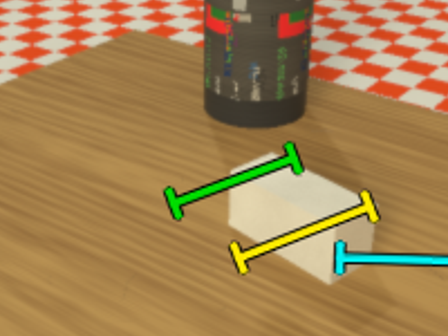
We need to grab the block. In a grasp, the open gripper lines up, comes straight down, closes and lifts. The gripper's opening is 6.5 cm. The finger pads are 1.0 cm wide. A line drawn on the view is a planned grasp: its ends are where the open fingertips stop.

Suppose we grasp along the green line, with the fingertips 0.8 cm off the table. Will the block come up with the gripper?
No
